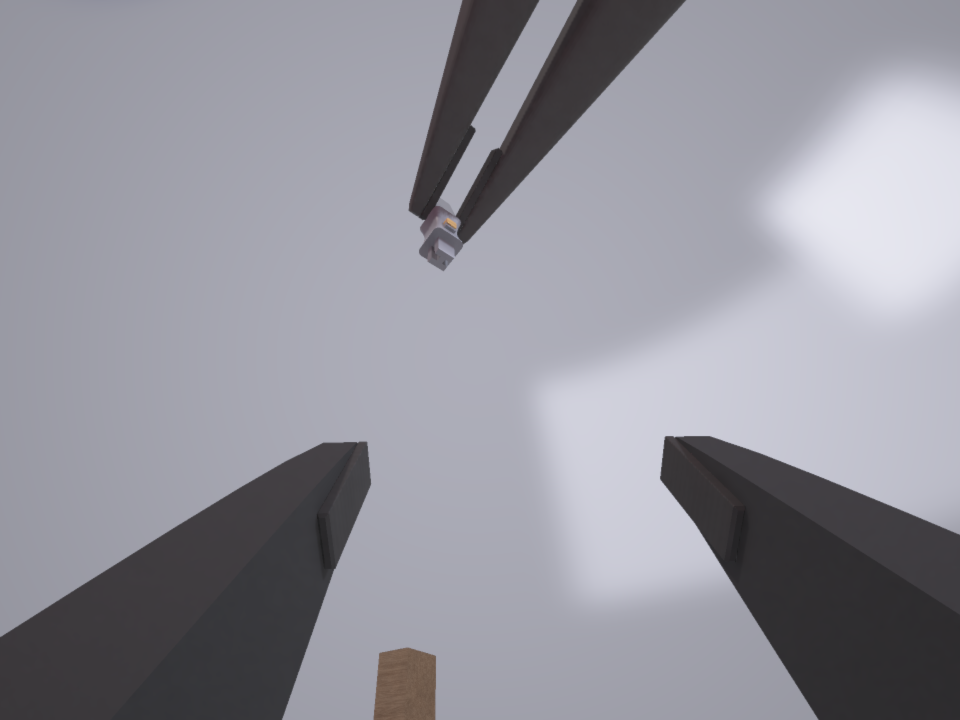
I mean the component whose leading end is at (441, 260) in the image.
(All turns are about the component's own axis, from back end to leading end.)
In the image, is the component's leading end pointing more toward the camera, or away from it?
Toward
